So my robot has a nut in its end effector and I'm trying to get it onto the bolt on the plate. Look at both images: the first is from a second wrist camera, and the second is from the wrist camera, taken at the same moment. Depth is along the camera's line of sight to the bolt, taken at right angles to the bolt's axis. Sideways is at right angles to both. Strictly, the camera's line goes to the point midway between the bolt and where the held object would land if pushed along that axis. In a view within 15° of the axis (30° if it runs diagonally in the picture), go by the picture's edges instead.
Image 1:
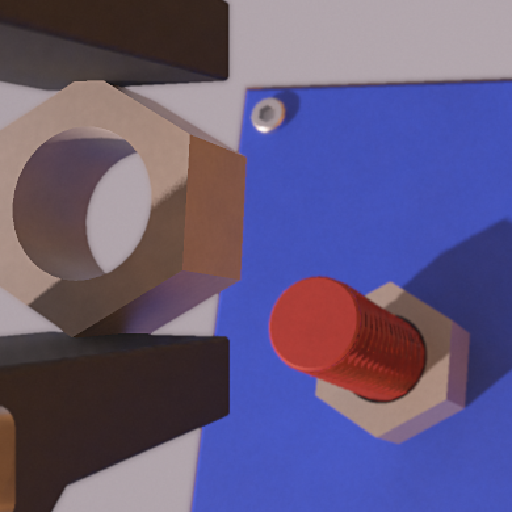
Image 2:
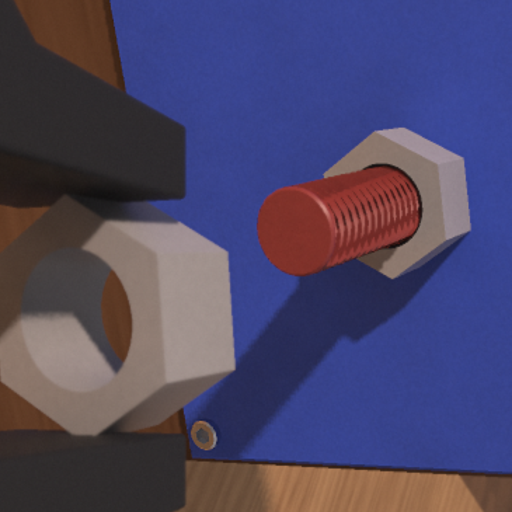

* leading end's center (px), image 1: (149, 219)
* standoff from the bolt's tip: 32.0 mm
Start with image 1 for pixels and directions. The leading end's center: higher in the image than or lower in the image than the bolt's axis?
higher
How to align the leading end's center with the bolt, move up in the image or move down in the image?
down
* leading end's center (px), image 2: (152, 312)
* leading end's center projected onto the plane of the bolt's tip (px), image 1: (291, 296)
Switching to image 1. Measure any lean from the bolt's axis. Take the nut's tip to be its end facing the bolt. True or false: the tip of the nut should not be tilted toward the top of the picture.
True
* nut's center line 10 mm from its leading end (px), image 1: (82, 203)
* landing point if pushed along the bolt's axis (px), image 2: (318, 255)
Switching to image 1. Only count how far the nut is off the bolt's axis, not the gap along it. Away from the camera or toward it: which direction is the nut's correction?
Toward the camera.
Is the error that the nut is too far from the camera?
Yes
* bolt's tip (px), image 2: (293, 232)
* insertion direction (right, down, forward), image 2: [0.38, -0.26, 0.88]
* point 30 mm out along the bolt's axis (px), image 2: (135, 278)
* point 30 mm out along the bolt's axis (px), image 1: (186, 257)
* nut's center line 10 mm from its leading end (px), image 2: (76, 320)
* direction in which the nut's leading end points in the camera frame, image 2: [0.39, -0.11, 0.91]
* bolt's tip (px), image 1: (313, 322)
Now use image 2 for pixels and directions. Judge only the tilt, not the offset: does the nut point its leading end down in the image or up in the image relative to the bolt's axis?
down
